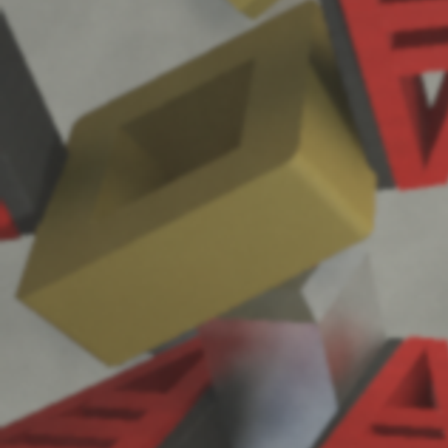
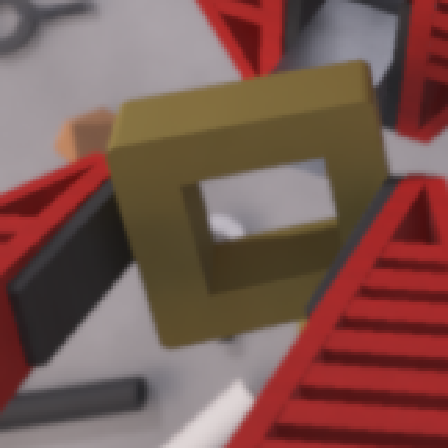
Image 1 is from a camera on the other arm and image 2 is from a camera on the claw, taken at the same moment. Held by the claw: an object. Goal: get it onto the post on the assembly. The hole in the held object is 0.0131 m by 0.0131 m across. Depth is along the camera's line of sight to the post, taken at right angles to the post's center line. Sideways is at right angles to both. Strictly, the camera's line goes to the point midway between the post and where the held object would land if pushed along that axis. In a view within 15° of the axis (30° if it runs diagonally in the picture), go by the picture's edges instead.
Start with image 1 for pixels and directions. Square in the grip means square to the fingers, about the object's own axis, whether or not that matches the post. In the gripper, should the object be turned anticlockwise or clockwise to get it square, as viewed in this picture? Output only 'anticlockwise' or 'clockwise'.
clockwise
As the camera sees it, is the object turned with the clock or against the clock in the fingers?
against
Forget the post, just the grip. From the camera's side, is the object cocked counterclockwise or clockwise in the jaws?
counterclockwise
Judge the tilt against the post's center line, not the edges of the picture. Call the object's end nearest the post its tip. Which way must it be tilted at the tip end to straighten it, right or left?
left
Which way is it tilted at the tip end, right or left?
right
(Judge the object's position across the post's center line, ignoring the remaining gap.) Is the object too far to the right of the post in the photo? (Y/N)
N
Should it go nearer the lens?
No
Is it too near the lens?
Yes
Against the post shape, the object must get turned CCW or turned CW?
CW
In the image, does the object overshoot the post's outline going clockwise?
No.
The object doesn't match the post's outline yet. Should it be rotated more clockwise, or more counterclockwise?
It should be rotated more clockwise.
